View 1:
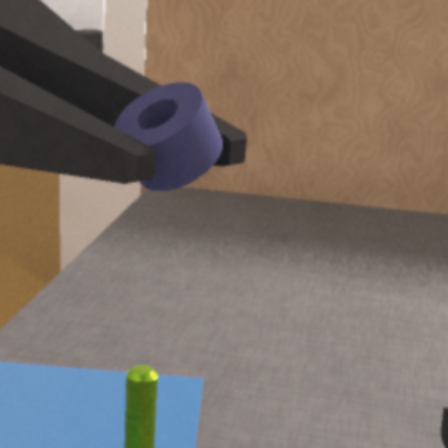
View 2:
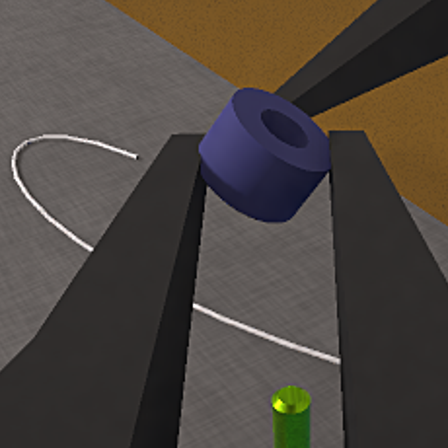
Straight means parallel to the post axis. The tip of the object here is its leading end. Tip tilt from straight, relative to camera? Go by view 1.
23.6° away from the camera.
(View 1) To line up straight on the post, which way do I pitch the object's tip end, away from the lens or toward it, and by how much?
Toward the lens, 23.6°
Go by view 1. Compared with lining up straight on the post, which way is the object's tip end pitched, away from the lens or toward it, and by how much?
Away from the lens, 23.6°
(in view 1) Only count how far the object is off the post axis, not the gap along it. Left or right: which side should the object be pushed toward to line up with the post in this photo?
left
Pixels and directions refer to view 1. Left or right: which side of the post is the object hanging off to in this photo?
right
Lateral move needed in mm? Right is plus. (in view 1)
-5.8 mm
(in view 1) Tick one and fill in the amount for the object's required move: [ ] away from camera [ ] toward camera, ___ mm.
Toward camera, 2.5 mm
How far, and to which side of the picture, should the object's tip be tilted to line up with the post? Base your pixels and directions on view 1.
25.3° to the left
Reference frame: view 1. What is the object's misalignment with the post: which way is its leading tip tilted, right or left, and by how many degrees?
Right, 25.3 degrees
